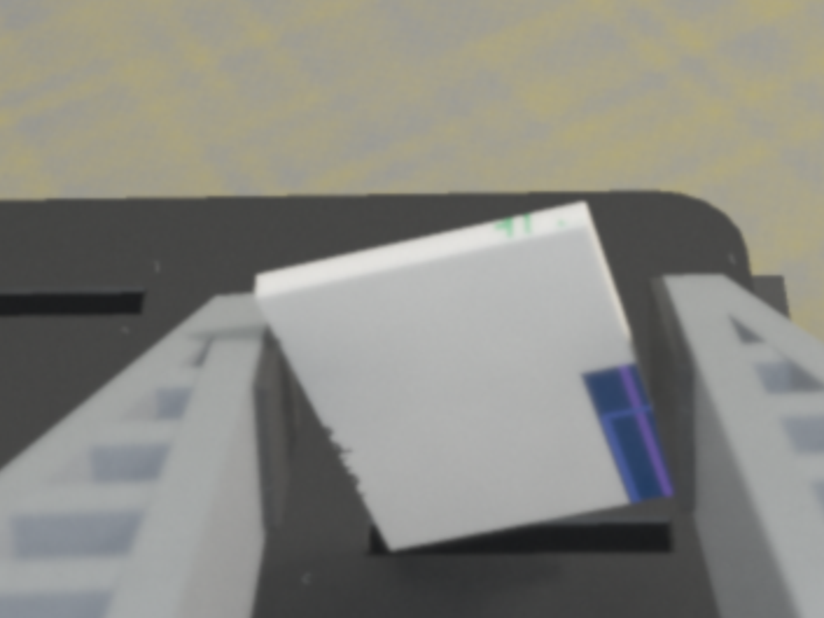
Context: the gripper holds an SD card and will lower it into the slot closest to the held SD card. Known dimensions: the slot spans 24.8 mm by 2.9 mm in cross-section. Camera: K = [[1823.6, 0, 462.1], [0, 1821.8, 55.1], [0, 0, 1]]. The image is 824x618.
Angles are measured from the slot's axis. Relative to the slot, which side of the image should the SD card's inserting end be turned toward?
Left
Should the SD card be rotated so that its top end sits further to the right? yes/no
yes
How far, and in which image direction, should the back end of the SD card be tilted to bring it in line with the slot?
14° to the right
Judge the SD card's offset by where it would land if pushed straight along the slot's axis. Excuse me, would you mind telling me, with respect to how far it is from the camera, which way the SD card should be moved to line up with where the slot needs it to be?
Farther from the camera
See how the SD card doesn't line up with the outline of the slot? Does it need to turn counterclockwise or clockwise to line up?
clockwise
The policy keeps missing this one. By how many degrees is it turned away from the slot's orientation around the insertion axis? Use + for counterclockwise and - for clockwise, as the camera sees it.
2°
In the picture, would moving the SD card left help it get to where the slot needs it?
Yes
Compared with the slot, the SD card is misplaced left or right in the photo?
Right
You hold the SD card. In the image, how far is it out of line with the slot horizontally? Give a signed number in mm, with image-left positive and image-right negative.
-1.2 mm
